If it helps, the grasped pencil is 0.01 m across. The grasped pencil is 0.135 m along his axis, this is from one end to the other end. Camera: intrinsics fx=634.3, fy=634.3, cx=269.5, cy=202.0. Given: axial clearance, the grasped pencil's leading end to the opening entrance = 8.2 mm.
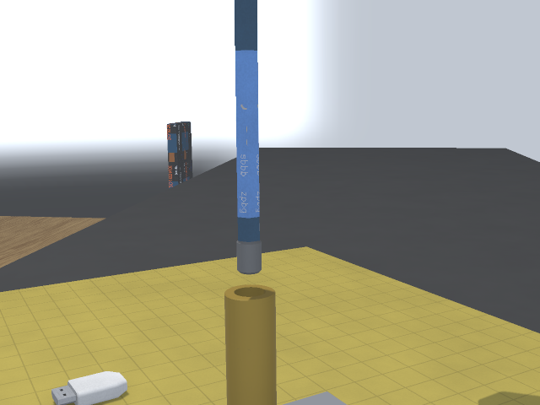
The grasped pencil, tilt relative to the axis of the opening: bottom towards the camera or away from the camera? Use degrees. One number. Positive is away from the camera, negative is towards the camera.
0
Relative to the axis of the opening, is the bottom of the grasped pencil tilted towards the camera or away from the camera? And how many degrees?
0°
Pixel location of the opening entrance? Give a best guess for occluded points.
(249,291)
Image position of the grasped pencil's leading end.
(249,271)
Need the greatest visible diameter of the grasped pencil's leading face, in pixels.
20
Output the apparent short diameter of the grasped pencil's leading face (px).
5
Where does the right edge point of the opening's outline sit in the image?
(265,291)
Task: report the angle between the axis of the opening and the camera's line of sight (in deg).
72
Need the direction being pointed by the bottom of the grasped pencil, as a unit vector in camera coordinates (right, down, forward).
[0.01, 0.98, 0.17]
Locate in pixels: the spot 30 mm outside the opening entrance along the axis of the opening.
(248,219)
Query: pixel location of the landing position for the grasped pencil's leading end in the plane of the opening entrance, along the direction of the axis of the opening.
(249,291)
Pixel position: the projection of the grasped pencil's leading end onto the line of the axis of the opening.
(249,272)
